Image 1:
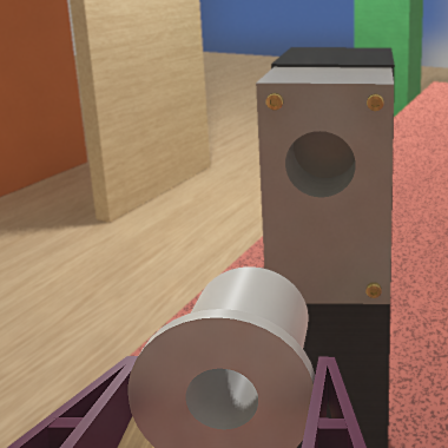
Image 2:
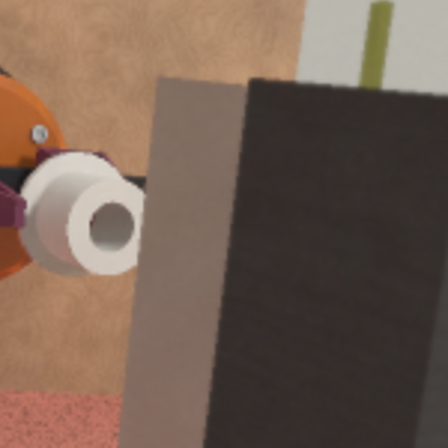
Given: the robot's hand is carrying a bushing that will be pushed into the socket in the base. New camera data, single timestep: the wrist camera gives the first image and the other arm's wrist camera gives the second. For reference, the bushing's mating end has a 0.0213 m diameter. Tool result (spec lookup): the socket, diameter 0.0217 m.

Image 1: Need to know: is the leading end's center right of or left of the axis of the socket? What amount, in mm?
left, 4 mm
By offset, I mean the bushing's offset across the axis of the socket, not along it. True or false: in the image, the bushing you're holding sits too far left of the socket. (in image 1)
True
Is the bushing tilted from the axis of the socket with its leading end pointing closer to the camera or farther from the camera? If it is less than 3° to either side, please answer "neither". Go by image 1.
neither
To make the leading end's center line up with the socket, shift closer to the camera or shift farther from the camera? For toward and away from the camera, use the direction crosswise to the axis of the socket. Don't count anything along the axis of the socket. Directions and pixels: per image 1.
closer
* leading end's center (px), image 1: (252, 316)
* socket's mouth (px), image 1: (320, 164)
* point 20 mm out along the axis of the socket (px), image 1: (312, 191)
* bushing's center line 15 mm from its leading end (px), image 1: (230, 377)
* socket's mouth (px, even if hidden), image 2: (253, 244)
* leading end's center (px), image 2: (111, 227)
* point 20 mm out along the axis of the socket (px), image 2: (192, 226)
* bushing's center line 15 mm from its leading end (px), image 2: (81, 217)
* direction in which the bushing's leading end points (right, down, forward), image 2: [0.53, 0.25, -0.81]
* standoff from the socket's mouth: 63 mm
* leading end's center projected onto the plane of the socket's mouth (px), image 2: (276, 283)
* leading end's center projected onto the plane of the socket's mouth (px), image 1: (301, 184)
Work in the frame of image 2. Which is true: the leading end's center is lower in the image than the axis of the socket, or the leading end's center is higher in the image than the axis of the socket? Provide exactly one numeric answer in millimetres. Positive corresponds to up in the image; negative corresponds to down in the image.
-5
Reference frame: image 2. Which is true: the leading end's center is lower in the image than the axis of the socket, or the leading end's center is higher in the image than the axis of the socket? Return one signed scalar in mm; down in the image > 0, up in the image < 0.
5
